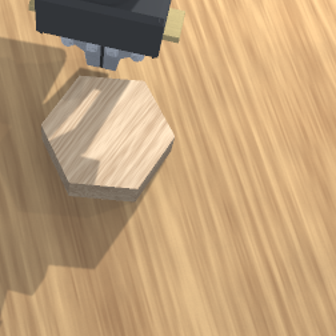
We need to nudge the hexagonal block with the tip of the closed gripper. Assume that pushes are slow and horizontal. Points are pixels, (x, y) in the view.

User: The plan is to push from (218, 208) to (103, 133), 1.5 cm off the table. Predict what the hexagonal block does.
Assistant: It slides along with almost no turn.

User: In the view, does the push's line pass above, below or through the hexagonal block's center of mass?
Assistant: Through it
